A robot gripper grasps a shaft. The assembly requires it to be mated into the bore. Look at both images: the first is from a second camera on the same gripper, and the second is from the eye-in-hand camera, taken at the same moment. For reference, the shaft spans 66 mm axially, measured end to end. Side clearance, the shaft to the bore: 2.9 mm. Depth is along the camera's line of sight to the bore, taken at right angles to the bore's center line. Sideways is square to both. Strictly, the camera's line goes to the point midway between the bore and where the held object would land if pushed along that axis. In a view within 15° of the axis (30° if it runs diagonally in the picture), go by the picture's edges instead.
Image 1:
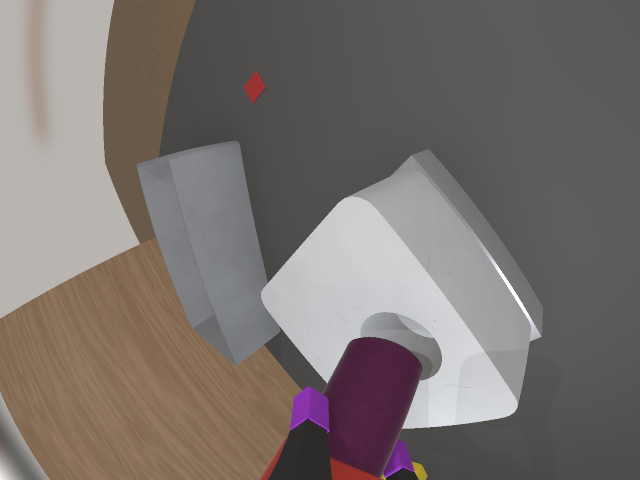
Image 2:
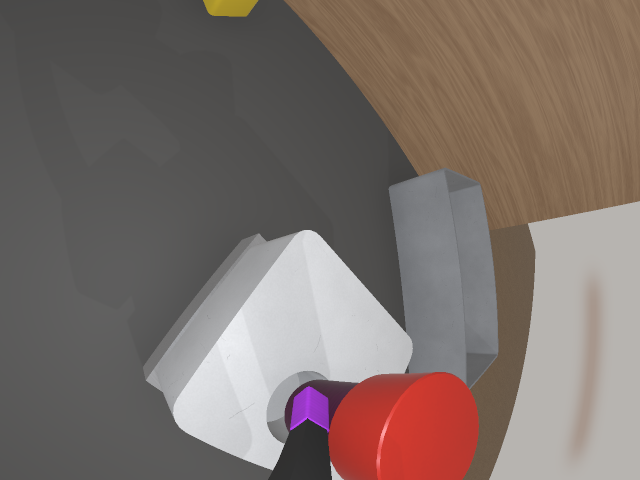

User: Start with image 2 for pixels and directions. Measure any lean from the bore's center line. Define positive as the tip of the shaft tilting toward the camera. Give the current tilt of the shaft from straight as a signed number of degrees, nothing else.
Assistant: -15.8
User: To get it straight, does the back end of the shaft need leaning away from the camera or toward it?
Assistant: Away from the camera
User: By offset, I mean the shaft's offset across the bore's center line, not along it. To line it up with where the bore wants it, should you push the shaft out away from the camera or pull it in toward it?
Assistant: Pull in
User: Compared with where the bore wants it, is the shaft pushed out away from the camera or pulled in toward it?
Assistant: Pushed out
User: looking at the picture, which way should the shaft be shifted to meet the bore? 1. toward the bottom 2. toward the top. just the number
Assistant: 1
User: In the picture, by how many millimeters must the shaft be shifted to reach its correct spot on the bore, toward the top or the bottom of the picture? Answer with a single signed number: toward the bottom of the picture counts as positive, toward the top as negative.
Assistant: +1.3 mm
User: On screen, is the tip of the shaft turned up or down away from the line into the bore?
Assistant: down
